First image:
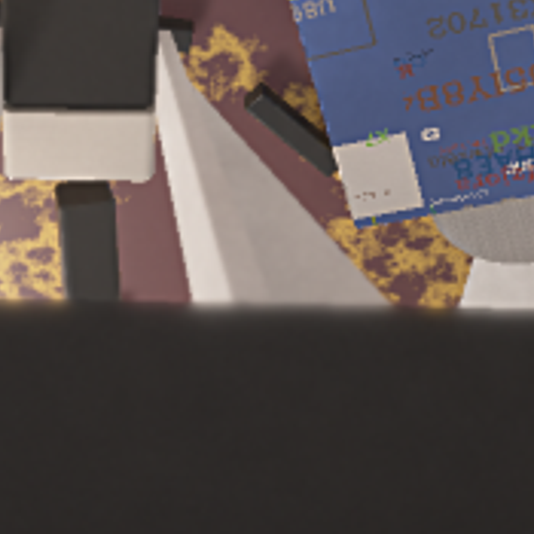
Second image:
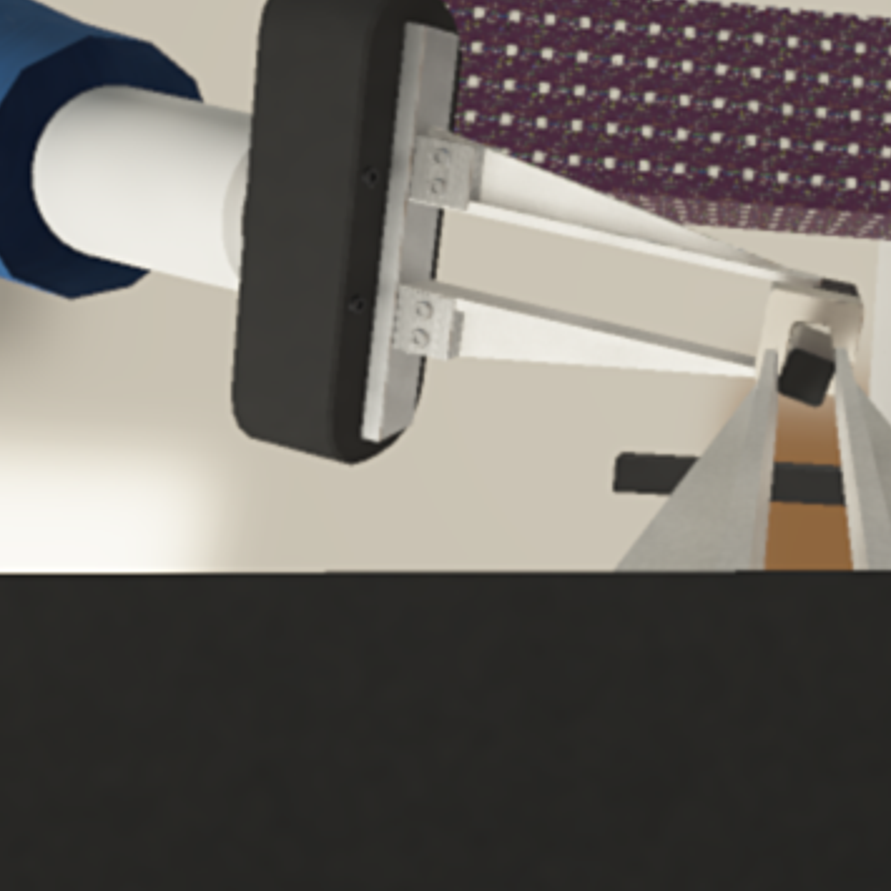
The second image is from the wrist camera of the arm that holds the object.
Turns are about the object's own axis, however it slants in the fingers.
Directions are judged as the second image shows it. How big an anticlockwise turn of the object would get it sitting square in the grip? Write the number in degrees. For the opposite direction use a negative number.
22
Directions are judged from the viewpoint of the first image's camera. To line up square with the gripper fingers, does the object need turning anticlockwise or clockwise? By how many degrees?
22° clockwise
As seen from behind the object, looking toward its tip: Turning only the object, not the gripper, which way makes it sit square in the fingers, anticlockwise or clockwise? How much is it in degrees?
22° anticlockwise
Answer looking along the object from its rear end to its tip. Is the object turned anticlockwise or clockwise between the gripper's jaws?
Clockwise
